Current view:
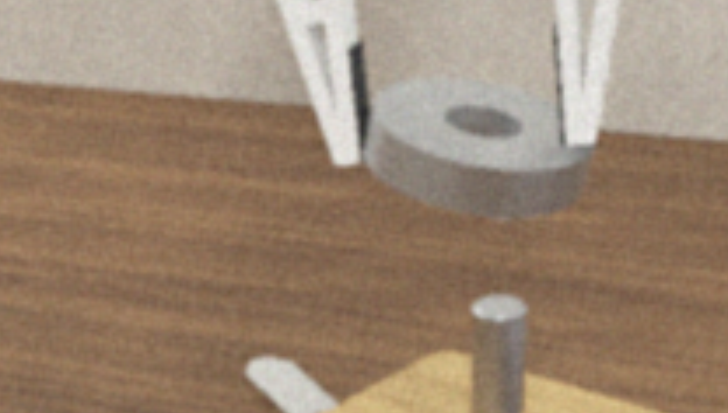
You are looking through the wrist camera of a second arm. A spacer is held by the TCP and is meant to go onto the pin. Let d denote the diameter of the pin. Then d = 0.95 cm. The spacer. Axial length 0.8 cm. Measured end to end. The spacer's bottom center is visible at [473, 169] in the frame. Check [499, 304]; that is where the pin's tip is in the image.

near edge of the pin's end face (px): [499, 313]
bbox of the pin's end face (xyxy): [476, 295, 522, 313]
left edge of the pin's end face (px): [476, 304]
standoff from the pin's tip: 25.2 mm
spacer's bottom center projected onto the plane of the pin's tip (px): [471, 309]

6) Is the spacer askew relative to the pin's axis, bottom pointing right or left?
left

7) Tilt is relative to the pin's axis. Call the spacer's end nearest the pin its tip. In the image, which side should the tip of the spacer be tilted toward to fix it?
Right

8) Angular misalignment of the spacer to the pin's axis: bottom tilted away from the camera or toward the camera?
away

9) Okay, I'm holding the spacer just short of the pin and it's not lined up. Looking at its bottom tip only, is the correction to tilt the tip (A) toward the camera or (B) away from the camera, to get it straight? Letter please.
A
